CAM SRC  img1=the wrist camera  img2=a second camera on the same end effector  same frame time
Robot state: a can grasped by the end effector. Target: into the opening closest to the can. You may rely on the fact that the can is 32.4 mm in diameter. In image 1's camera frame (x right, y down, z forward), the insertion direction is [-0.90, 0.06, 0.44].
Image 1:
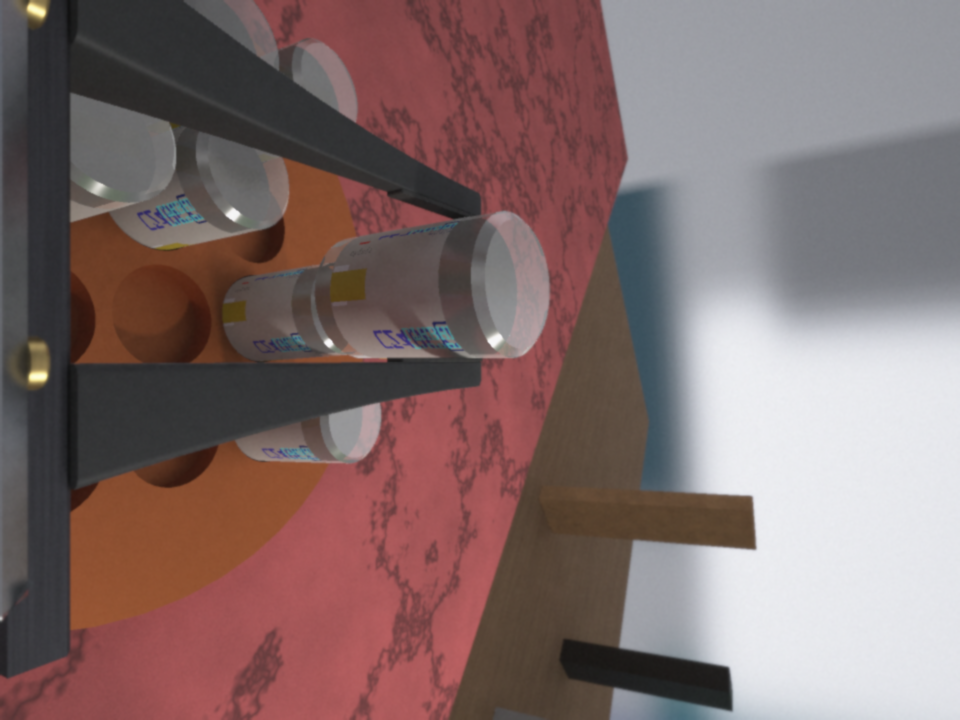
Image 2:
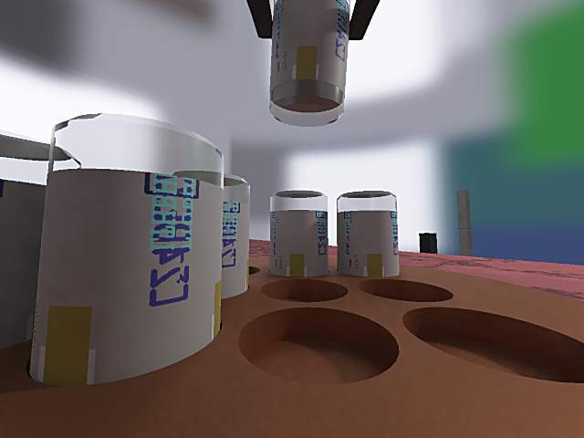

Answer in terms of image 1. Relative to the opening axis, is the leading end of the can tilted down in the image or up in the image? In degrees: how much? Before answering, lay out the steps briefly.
Leading end at (357, 298)
50 mm back along its center line: (516, 284)
If it were straight, that would be at (528, 276)
The difference has a component of 6.3 px down in the image
At about 4.42 px/mm, that's 6.3 / 4.42 = 1.4 mm
Its tail end leans asin(1.4 / 50) = 2° that way, so its leading end points up in the image
Answer: up, 2°

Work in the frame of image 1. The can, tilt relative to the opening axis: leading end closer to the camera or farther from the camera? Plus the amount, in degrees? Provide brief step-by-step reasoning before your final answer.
If it were straight, the can would be seen about 52° from end-on
It's seen about 44° from end-on
Its tail end leans 52 - 44 = 8° closer to the camera, so its leading end points farther from the camera
Answer: farther, 8°

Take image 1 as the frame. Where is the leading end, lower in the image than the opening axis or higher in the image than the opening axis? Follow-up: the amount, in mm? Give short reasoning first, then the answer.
Leading end at (357, 298), opening at (165, 316)
Gap along the axis ≈ 72.2 mm
Pushed straight in, it lands at (182, 321)
Its miss has a component of 7.0 px down in the image
Scale that way ≈ 3.12 px/mm
Offset = 7.0 / 3.12 = 2.2 mm
Answer: lower, 2.2 mm

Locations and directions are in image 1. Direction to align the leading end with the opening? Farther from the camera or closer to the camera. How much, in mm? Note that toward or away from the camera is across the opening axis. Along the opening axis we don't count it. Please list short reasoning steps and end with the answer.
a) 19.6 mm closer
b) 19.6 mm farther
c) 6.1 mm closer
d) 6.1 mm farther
Image 1: leading end at (357, 298), opening at (165, 316)
Image 2: leading end at (305, 116), opening at (303, 288)
Let g be the gap along the axis, d the offset away from image 1's camera, and s the offset downward in image 1
s ≈ 2.2 mm
In image 1 it looks 46.0 mm out along the axis: 0.57 g + 0.82 d - 0.01 s = 46.0
In image 2 it looks 71.4 mm out along the axis: 0.97 g + 0.24 d + 0.05 s = 71.4
Solving: g = 72.0 mm, d = 6.1 mm
Answer: c
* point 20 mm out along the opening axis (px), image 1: (208, 311)
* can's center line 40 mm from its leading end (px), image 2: (311, 21)
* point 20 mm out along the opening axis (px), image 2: (303, 236)
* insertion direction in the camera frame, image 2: [0.00, 1.00, -0.08]
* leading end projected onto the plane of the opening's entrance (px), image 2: (306, 284)
